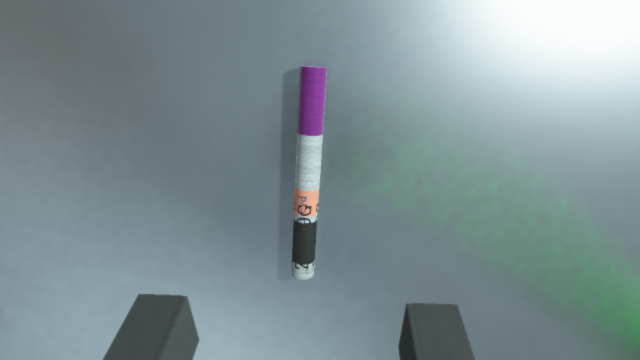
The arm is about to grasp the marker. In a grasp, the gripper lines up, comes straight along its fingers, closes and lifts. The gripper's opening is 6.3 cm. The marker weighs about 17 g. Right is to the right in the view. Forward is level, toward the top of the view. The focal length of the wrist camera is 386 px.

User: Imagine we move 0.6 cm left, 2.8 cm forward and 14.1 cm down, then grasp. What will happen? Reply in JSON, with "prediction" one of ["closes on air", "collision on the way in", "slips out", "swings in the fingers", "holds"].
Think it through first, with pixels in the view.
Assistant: Open fingertips: (258, 136) and (358, 138)
Their height above the table: 0.7 cm
Way in: clear.
The fingers overlap it by 1.2 cm from their tips.
Width at the pads: 1.6 cm
Once gripped, the pads press on it head-on.
Weight: about 17 g
Center of mass: (307, 178)
The pads can hold that.
Answer: {"prediction": "holds"}

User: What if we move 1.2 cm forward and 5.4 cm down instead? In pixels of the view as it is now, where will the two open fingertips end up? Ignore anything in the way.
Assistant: (235, 212) and (383, 216)

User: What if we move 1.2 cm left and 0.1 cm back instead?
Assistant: (155, 319) and (361, 327)
